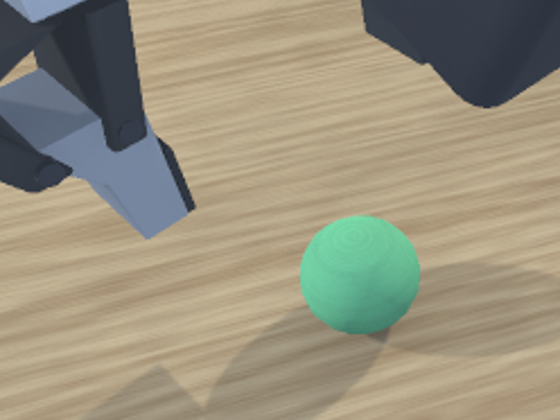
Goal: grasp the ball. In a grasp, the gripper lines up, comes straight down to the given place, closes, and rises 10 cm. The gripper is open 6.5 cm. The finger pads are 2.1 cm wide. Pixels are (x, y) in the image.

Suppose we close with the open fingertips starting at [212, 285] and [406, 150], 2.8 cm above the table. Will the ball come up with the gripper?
No.
